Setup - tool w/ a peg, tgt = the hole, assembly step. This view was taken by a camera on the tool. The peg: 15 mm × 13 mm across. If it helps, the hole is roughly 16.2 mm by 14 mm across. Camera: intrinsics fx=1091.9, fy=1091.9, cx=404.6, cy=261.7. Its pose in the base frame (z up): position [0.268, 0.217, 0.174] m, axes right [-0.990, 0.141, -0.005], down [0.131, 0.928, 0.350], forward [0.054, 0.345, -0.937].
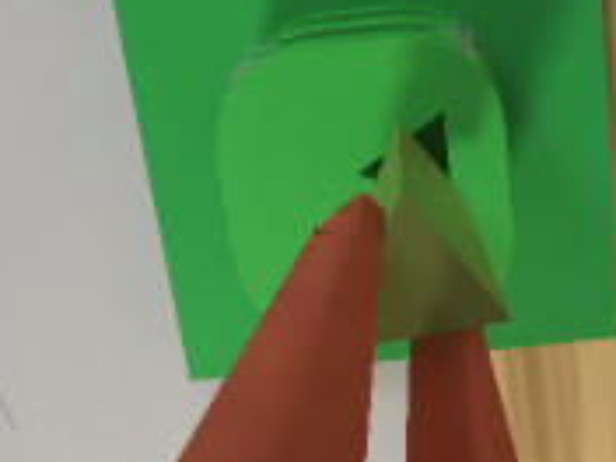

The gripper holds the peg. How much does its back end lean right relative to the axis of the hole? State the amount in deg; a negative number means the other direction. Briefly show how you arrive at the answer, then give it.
Tip at (408,178)
50 mm back along its center line: (415,249)
If it were straight, that would be at (407,312)
The difference has a component of 8.4 px right
At about 9.74 px/mm, that's 8.4 / 9.74 = 0.9 mm
Its back end leans asin(0.9 / 50) = 1° that way, so its tip points left
Answer: +1

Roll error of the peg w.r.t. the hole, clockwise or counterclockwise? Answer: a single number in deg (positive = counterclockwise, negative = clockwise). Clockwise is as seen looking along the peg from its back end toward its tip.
+34

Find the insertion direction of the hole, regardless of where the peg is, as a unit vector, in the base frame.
[0.00, 0.00, -1.00]

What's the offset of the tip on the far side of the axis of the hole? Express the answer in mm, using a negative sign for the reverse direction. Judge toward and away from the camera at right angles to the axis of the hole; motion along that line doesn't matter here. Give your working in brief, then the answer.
Tip at (408,178), hole at (418,167)
Gap along the axis ≈ 5.7 mm
Pushed straight in, it lands at (408,167)
Its miss has a component of 0.8 px away from the camera
Scale that way ≈ 6.39 px/mm
Offset = 0.8 / 6.39 = 0.1 mm
Answer: +0.1

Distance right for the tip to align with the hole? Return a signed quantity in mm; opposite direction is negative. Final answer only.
+1.4

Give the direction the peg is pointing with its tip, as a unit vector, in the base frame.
[0.03, 0.13, -0.99]

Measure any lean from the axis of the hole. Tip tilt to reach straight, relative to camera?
8° toward the camera.

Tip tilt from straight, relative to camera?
8° away from the camera.

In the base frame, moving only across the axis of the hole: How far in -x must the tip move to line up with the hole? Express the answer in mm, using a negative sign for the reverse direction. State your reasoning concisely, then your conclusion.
Move right ≈ 1.4 mm, along [-0.99, 0.13, 0.00]
Move away from the camera ≈ -0.1 mm, along [0.13, 0.99, 0.00]
x: 1.4 × -0.99 + -0.1 × 0.13 = -1.4 mm
Answer: +1.4
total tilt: 8°
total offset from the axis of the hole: 1.5 mm
